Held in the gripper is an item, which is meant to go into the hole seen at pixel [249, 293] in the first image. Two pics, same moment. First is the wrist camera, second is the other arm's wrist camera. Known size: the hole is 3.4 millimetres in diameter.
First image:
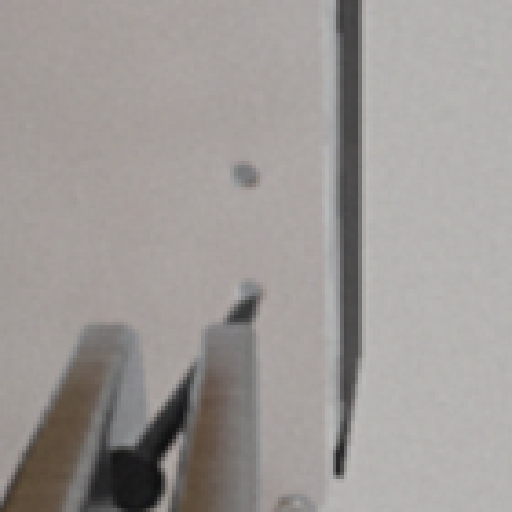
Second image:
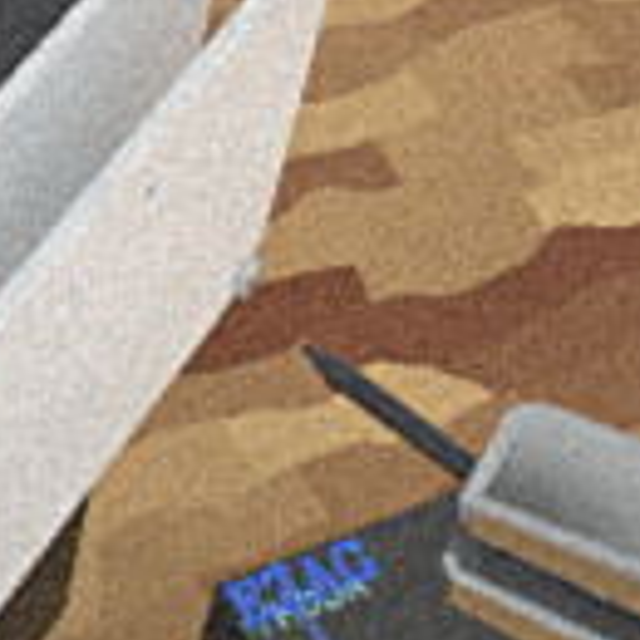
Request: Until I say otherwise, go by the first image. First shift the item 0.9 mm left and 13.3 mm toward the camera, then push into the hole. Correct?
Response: Not yet. That move goes the wrong way. Swing the item's rear end 8.5° right, pivoting on its tip. Shift the item 0.9 mm left and 13.3 mm away from the camera. Then slide it straight in.

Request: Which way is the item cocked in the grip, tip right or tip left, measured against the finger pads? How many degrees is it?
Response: 11.7° right
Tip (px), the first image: [256, 295]
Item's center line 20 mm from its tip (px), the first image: [202, 374]
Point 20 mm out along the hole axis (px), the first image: [225, 371]
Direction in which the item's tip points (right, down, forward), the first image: [0.20, -0.45, 0.87]
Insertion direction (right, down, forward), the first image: [0.07, -0.52, 0.85]
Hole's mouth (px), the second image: [153, 191]
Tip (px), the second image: [300, 345]
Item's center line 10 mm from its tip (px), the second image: [383, 406]
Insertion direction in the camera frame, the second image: [-0.82, -0.46, 0.33]
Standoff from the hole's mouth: 23.1 mm
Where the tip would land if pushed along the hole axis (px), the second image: [98, 237]
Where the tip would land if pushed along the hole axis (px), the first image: [281, 210]

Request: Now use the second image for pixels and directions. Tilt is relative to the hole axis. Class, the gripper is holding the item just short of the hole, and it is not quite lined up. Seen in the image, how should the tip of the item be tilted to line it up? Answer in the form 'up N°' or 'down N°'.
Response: down 8.1°

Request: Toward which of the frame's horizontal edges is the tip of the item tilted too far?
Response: Toward the top edge
